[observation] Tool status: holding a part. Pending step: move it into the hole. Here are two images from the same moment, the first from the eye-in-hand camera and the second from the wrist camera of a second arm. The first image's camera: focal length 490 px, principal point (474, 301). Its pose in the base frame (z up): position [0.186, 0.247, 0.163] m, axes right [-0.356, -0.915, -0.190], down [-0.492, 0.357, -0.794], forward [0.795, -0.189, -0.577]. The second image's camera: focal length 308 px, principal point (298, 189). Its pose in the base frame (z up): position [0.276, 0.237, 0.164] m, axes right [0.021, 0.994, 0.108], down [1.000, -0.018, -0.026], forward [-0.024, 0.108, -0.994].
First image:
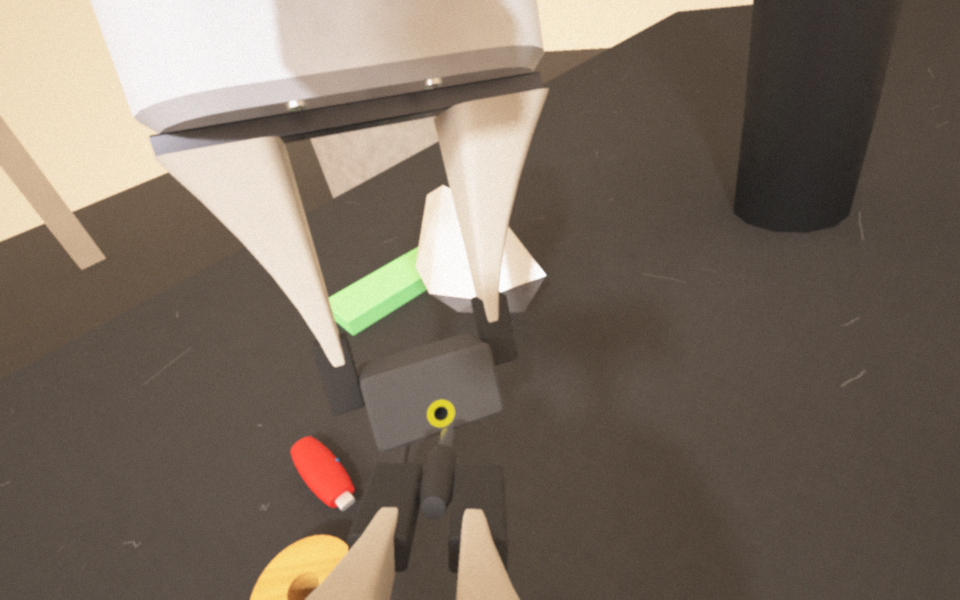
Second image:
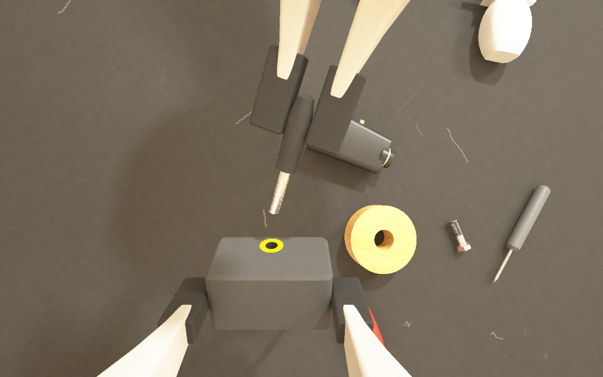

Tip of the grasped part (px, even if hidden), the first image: (448, 433)
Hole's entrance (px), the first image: (441, 413)
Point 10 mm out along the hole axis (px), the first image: (447, 423)
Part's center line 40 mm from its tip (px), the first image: (434, 503)
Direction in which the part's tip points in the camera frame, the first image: [0.02, -0.09, 1.00]
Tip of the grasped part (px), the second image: (273, 212)
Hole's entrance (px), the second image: (271, 245)
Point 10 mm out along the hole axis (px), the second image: (270, 222)
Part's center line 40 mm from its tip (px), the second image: (304, 103)
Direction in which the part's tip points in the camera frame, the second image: [-0.27, 0.85, 0.46]
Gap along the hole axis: 13.3 mm
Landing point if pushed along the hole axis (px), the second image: (274, 243)
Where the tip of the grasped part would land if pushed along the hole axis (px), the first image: (439, 418)
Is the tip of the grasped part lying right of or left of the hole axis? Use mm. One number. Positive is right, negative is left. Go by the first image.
-0.5
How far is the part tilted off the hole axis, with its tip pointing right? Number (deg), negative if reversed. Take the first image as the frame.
16
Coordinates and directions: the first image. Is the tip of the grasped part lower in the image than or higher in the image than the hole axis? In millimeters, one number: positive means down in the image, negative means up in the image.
1.6
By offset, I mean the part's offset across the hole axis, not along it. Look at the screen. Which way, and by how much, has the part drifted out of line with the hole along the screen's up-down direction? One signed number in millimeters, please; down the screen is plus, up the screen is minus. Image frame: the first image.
+1.6 mm
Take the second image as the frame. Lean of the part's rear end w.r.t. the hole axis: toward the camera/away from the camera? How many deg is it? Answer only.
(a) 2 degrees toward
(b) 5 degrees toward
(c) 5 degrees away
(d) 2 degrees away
b
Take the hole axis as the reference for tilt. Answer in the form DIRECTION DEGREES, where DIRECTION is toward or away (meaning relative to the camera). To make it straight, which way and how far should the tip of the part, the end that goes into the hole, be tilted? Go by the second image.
toward 5
